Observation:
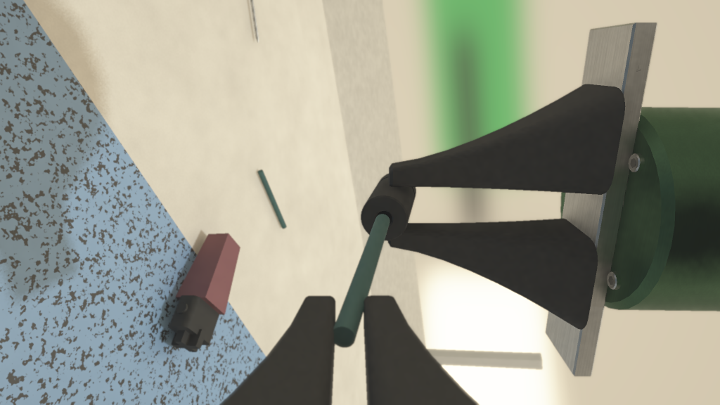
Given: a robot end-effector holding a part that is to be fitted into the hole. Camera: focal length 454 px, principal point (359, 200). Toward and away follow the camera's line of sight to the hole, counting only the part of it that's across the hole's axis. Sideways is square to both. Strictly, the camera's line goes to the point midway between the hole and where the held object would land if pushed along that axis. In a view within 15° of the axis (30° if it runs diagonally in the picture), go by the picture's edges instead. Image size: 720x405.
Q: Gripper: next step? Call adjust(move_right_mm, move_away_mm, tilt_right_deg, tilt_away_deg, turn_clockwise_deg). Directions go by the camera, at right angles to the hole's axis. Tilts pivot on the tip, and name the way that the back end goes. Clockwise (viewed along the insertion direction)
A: adjust(0.1, 0.0, -2, -1, 0)
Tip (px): (382, 220)
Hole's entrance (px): (383, 218)
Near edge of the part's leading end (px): (385, 214)
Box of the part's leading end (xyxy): [375, 214, 389, 227]
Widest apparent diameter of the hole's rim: 16 px
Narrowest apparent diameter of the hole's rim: 15 px
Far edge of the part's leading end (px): (379, 227)
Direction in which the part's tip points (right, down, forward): [0.17, -0.31, 0.94]
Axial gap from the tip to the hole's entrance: 1.7 mm
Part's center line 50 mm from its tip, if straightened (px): (339, 316)
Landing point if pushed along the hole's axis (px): (383, 218)
